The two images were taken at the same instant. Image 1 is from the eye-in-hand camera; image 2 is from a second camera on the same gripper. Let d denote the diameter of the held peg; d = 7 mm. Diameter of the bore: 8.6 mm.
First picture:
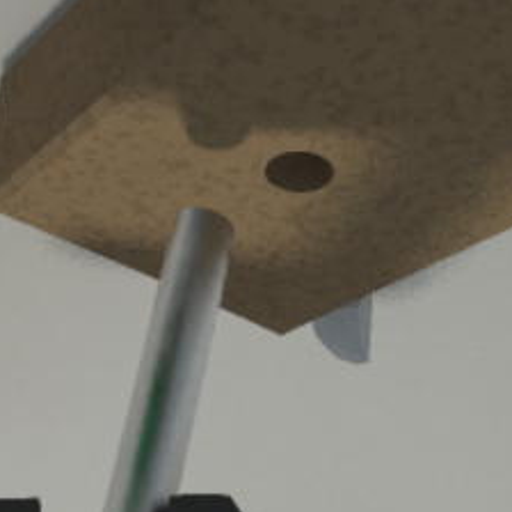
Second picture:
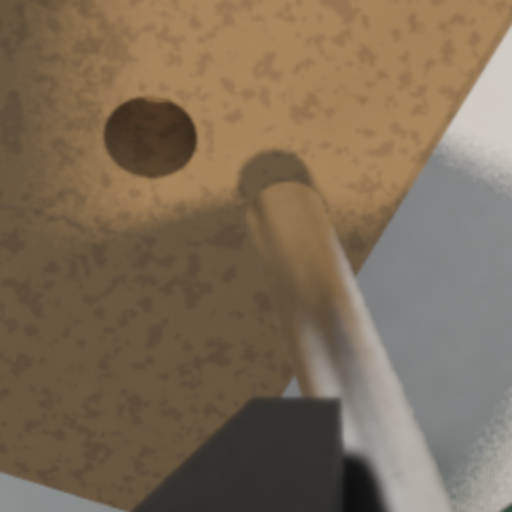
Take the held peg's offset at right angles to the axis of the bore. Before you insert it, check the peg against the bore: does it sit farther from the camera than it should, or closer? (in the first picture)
Closer
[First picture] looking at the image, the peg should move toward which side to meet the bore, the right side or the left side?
the right side
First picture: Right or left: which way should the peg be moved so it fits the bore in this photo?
right
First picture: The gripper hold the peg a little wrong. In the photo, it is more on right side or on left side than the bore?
Left side
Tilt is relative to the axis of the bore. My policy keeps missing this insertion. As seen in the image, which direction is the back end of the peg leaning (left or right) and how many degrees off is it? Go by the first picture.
Left, 8 degrees
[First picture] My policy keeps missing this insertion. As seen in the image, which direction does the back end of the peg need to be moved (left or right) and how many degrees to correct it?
Right, 8 degrees
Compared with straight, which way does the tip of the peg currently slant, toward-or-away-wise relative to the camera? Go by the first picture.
Away from the camera
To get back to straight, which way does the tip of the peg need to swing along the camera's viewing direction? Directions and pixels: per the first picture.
Toward the camera
